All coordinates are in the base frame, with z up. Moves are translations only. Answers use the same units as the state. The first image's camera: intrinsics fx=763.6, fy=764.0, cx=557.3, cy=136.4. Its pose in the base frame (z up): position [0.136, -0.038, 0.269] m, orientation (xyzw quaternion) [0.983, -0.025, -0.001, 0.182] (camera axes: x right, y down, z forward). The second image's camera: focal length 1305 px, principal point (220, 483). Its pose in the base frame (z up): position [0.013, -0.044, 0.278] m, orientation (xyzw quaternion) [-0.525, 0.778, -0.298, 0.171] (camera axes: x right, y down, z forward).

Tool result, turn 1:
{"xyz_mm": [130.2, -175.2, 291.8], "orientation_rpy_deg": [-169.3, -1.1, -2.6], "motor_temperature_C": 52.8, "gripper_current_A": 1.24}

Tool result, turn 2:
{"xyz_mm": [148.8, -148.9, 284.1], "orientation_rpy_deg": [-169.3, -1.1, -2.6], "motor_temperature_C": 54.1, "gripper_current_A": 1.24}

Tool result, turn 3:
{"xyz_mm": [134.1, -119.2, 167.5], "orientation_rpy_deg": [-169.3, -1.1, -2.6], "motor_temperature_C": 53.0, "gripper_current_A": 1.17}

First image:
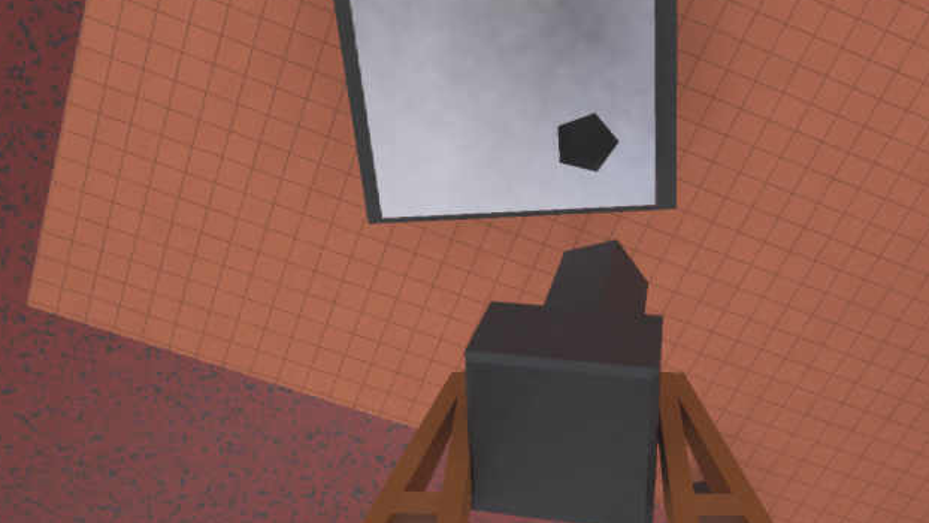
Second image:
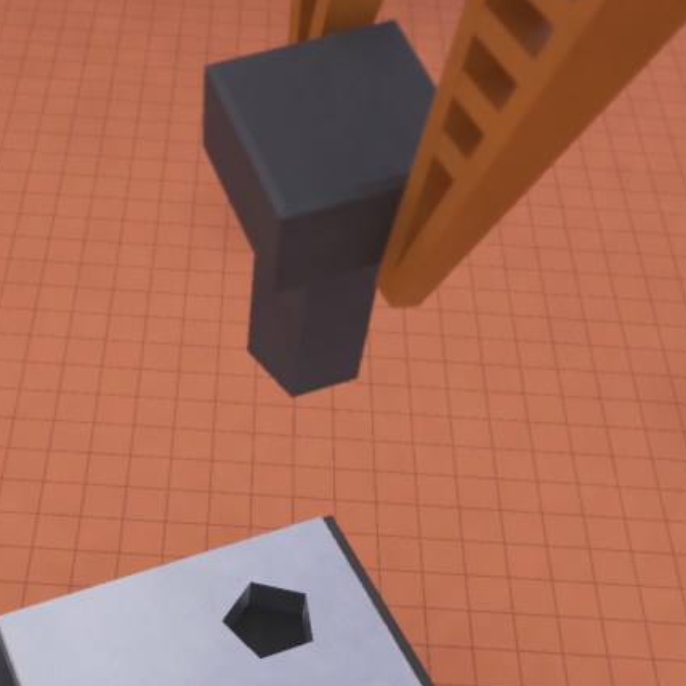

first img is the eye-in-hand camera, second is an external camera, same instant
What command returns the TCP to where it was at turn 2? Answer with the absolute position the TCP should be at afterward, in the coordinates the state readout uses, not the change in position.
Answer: [148.8, -148.9, 284.1]
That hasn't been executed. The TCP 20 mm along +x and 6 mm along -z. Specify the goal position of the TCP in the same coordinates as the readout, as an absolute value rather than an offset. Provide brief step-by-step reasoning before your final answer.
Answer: Now at [134.1, -119.2, 167.5]
Move by [20.0, 0.0, -6.0]
x: 134.1 + 20.0 = 154.1
y: -119.2 + 0.0 = -119.2
z: 167.5 - 6.0 = 161.5
Answer: [154.1, -119.2, 161.5]
